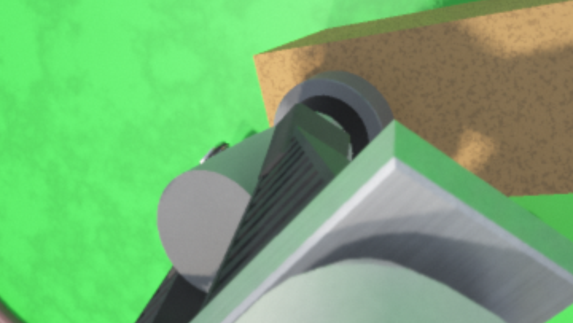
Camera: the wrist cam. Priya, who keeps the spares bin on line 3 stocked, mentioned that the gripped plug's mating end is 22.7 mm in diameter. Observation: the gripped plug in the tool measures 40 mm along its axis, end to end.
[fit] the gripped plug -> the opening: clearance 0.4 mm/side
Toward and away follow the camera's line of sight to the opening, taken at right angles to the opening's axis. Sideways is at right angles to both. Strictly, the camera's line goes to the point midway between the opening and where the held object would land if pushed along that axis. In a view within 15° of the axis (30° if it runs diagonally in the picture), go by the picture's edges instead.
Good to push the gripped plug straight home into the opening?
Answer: Yes. It's lined up and straight, so slide it straight in.
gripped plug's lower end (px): (315, 149)
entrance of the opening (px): (326, 138)
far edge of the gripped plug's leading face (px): (290, 170)
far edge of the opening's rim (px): (297, 162)
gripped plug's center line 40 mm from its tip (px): (212, 234)
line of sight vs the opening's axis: 33 deg
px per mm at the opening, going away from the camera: 3.3
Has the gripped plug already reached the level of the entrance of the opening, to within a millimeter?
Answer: no
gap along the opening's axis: 7 mm
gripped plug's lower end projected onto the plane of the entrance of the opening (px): (327, 139)
